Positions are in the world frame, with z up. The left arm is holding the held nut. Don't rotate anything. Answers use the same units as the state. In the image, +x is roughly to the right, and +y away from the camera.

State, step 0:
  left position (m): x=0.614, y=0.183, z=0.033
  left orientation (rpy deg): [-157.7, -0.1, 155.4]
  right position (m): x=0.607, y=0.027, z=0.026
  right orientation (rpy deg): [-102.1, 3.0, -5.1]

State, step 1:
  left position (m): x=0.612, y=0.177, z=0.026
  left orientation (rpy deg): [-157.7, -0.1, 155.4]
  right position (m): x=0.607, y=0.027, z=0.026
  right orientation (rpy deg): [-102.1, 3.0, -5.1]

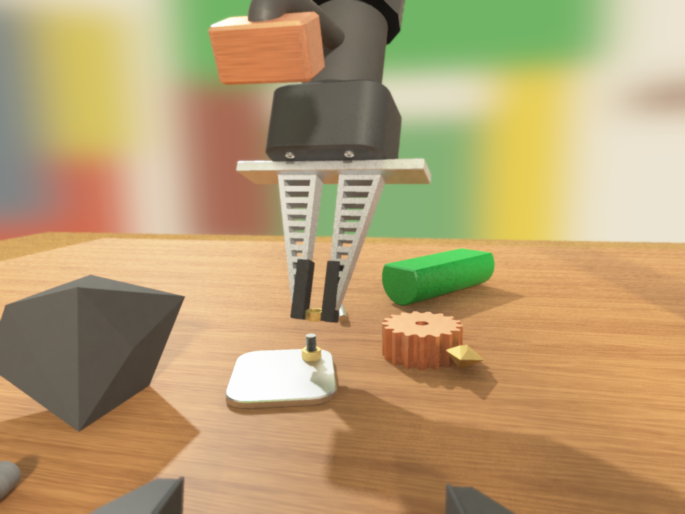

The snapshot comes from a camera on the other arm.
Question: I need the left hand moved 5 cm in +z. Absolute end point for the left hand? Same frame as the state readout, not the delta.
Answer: x=0.612, y=0.177, z=0.076
